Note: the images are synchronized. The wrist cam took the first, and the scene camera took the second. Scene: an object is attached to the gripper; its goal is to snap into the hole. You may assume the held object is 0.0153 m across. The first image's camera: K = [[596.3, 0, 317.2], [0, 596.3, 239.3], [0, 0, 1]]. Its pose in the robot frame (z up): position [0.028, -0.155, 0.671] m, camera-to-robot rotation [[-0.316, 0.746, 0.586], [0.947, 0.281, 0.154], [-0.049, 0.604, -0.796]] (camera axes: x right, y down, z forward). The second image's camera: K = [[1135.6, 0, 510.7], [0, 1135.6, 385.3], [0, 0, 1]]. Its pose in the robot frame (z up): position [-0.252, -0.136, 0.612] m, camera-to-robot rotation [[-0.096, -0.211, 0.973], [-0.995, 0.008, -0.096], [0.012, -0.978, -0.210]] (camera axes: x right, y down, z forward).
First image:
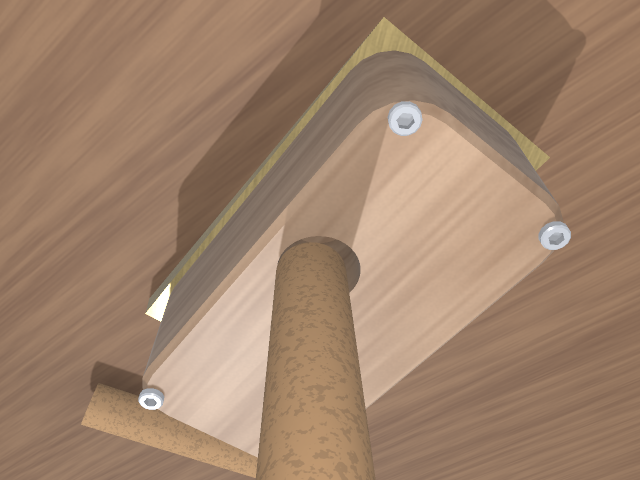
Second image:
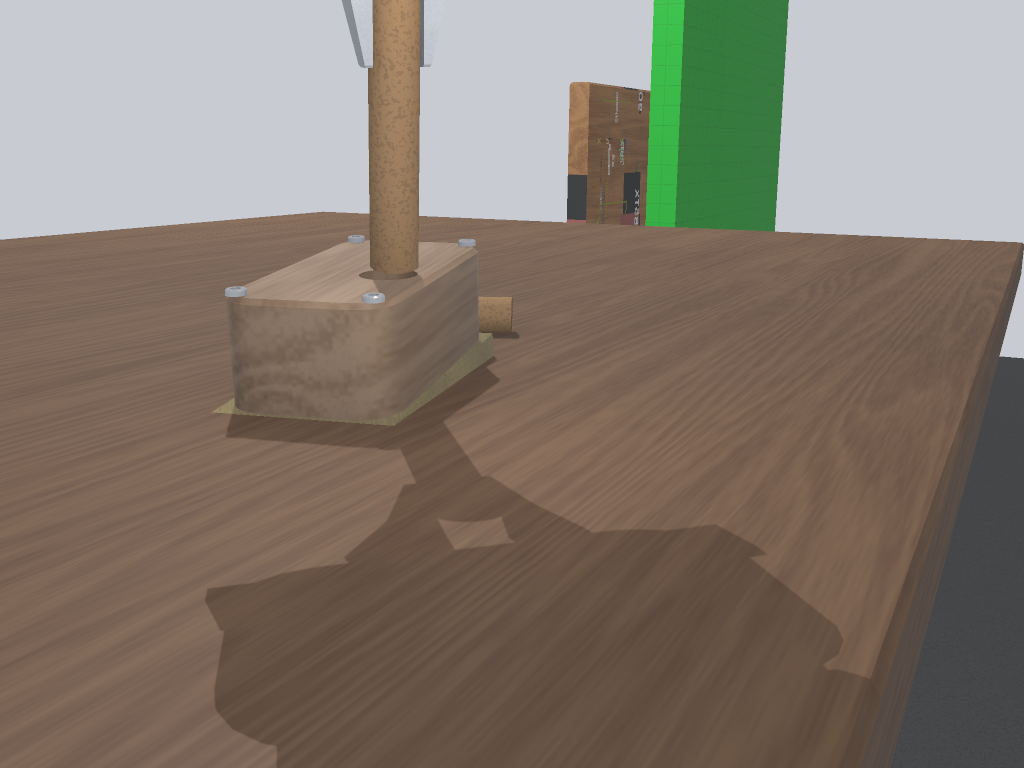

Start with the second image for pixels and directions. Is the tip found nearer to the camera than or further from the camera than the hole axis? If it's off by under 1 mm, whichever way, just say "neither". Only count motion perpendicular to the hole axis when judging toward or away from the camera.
neither

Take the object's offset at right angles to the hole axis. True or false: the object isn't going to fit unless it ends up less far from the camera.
False

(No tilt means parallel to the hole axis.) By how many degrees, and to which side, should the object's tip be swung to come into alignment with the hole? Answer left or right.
2 degrees, right

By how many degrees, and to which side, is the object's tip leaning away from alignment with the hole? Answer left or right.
2 degrees, left

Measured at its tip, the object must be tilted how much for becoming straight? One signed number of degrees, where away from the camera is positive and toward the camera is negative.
-10°

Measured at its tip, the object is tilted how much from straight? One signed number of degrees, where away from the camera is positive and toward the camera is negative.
+10°

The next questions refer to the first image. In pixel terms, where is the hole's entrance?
(318, 271)

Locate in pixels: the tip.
(311, 274)

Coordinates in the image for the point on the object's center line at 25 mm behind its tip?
(312, 338)

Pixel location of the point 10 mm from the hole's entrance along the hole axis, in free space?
(318, 299)

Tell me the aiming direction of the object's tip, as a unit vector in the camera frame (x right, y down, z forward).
[-0.02, -0.40, 0.91]

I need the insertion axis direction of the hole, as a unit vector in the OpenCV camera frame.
[0.00, -0.55, 0.83]

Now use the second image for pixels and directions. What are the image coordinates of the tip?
(394, 265)

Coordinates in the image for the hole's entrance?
(388, 274)

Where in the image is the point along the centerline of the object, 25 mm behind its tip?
(394, 188)

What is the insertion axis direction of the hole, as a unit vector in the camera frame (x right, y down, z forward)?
[0.01, 0.96, 0.29]

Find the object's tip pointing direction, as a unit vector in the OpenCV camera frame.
[-0.04, 0.90, 0.44]

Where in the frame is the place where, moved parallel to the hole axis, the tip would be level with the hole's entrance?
(394, 274)

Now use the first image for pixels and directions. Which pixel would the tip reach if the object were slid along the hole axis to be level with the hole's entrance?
(311, 266)
